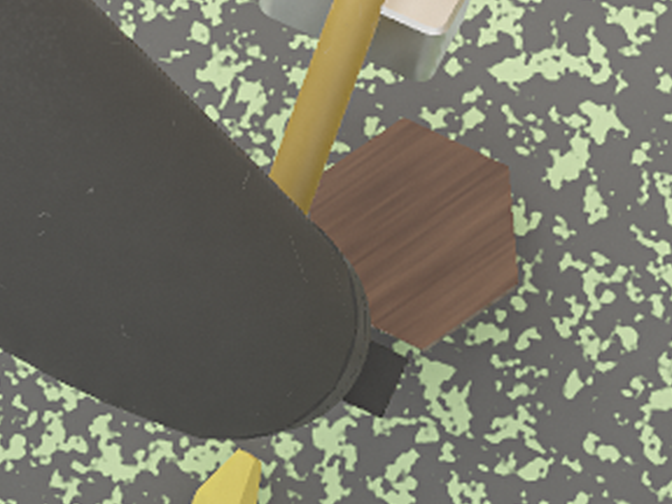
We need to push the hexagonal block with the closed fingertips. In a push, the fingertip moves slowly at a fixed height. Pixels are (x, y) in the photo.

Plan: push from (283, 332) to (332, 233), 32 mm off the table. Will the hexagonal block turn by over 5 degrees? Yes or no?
Yes
